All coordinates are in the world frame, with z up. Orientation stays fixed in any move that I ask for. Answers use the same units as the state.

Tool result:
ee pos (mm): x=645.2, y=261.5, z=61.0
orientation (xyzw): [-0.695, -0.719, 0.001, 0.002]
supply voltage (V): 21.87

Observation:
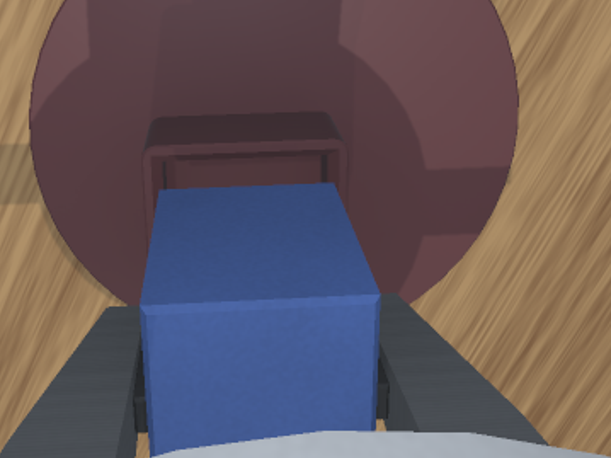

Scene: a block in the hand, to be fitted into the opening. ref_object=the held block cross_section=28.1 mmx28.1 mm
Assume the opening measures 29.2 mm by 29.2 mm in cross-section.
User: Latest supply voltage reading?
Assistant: 21.87 V
